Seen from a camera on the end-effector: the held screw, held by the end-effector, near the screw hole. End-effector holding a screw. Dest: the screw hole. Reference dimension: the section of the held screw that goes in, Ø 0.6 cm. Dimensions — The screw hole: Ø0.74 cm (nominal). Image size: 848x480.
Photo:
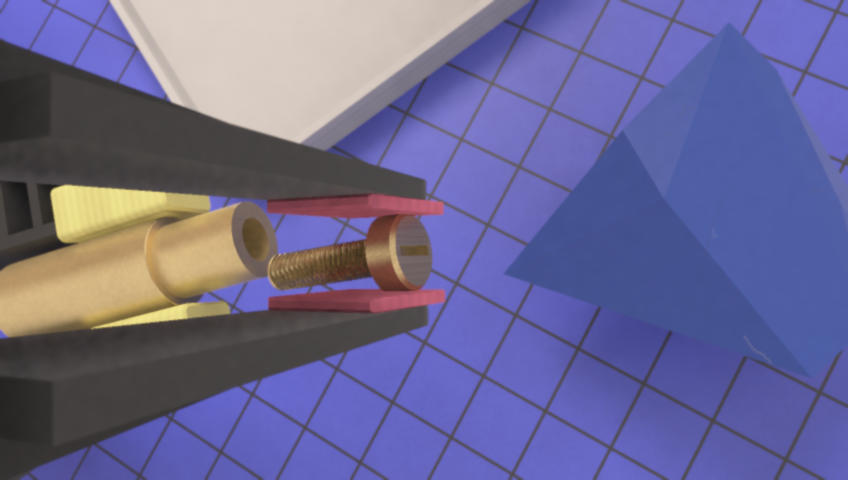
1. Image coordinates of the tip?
(279, 272)
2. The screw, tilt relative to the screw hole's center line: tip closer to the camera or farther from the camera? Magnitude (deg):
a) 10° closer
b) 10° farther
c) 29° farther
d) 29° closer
b
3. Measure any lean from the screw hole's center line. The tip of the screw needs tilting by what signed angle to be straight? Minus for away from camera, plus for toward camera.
+10°
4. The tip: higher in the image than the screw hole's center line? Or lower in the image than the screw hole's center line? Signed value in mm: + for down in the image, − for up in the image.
6.2
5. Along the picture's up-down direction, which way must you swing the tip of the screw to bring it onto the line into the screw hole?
Downward
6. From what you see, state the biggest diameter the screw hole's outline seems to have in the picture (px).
45
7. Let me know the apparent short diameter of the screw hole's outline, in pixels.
24
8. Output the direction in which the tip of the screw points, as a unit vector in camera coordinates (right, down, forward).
[-0.86, 0.15, 0.49]
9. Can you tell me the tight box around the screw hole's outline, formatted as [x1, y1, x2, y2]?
[242, 217, 268, 261]
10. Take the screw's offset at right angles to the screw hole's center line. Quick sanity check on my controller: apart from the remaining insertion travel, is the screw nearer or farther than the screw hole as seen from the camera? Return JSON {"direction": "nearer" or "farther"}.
{"direction": "nearer"}
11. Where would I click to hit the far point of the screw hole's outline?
(267, 236)
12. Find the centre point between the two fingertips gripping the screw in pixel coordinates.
(396, 252)
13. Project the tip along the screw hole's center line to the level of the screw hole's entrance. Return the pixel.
(262, 277)
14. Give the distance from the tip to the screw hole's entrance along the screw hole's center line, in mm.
3.2
